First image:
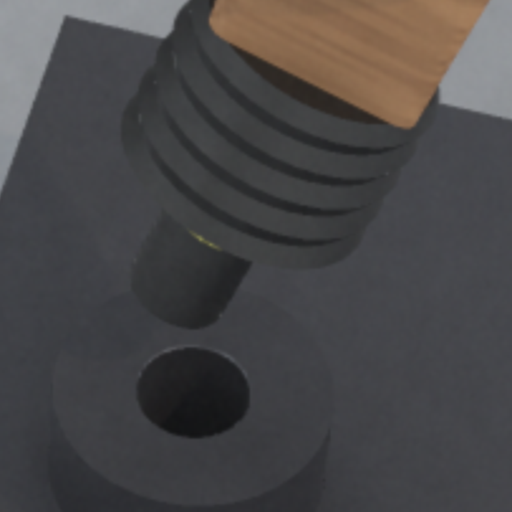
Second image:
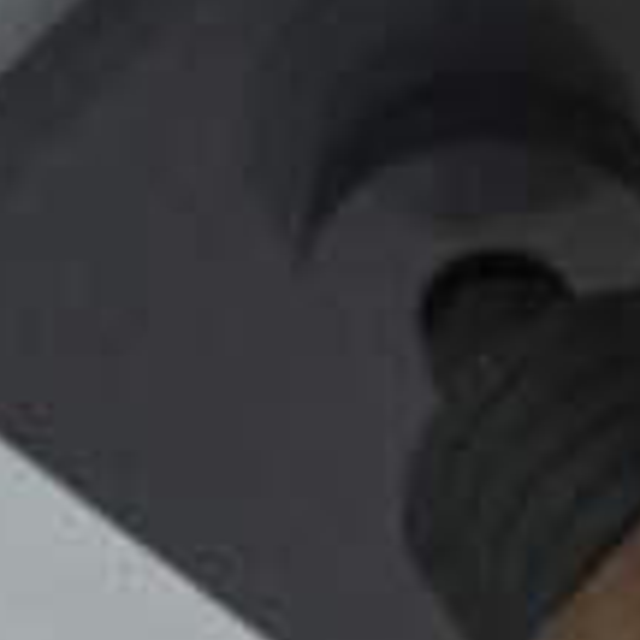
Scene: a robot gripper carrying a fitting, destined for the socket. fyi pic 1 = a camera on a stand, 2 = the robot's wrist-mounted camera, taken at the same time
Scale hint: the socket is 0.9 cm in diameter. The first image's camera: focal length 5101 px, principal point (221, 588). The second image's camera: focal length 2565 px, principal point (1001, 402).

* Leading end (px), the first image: (174, 293)
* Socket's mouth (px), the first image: (193, 391)
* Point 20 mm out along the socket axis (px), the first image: (208, 230)
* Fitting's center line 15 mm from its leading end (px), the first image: (254, 155)
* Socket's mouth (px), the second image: (498, 319)
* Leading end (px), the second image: (493, 340)
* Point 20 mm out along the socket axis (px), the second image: (497, 508)
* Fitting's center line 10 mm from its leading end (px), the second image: (571, 434)
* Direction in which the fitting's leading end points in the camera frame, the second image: [-0.54, -0.50, 0.68]
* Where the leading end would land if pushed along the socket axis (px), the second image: (493, 265)
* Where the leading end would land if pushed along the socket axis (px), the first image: (168, 362)
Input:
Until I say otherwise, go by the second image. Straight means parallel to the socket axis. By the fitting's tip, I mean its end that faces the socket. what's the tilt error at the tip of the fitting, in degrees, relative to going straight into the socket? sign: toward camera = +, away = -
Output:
+2°
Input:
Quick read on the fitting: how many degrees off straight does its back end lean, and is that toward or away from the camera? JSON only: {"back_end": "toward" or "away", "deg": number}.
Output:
{"back_end": "away", "deg": 2}
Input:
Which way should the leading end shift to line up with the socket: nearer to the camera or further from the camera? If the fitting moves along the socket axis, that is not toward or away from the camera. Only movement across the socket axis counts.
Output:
Further
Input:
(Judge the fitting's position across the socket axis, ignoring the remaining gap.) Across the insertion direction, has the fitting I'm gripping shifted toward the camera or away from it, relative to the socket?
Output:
It has shifted toward the camera.
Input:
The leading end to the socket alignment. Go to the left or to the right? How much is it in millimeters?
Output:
0.3 mm right
